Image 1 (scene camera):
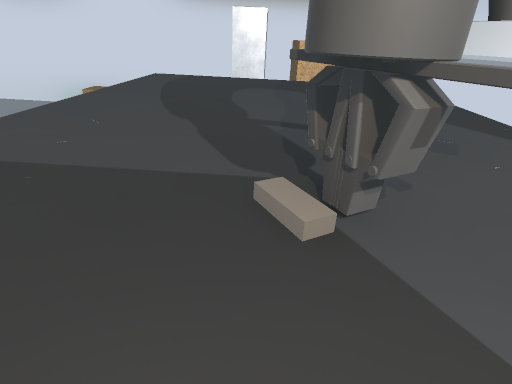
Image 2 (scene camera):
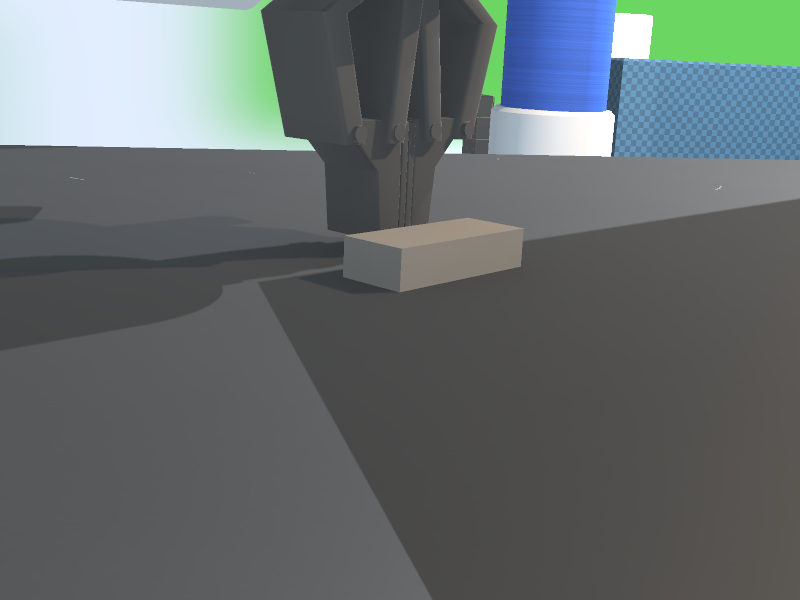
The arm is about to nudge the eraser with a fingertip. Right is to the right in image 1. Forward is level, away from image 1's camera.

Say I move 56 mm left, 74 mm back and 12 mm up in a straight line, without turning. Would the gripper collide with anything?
Yes
